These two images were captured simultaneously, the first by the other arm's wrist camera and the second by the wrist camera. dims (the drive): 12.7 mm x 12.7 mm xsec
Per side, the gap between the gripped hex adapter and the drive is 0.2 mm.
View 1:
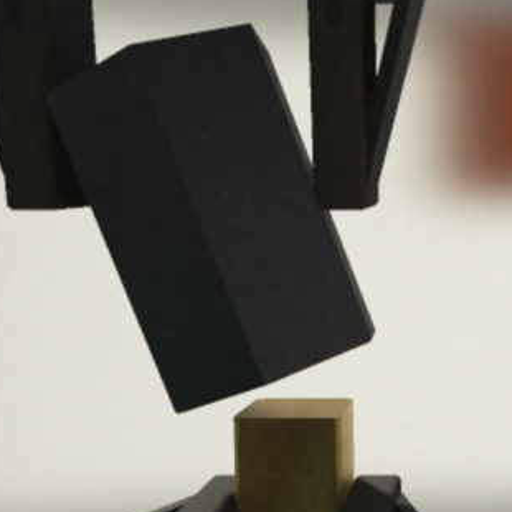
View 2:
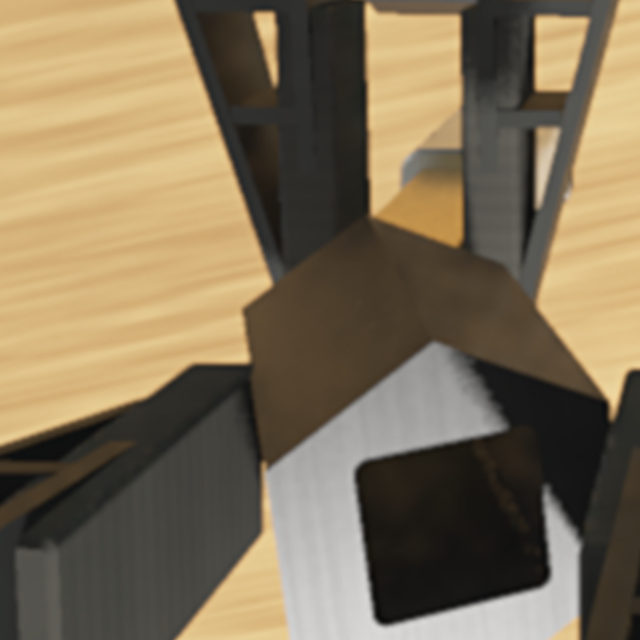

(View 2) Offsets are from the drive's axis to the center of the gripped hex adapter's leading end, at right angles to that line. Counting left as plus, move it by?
1.6 mm
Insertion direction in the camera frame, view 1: [0.00, 0.99, 0.11]
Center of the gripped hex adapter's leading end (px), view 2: [384, 353]

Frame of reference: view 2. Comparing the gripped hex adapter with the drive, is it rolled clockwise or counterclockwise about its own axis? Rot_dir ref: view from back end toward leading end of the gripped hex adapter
Counterclockwise

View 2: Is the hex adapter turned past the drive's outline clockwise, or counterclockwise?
counterclockwise
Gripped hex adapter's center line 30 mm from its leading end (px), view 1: [191, 141]
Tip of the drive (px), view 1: [296, 407]
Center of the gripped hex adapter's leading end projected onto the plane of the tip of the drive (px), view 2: [395, 338]
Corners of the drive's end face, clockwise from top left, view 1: [231, 418], [257, 398], [354, 398], [339, 418]
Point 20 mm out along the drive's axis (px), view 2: [323, 408]
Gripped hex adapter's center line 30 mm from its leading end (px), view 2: [436, 478]

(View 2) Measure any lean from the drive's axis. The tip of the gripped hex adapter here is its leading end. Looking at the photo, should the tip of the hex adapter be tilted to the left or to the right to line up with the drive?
To the right.

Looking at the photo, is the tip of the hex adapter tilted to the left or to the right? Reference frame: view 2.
To the left.

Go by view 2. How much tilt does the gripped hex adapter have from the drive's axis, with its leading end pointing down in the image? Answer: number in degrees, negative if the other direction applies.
-1
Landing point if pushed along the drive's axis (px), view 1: [284, 407]
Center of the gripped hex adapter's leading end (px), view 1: [283, 371]
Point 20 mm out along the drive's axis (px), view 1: [292, 246]
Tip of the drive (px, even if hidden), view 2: [379, 334]
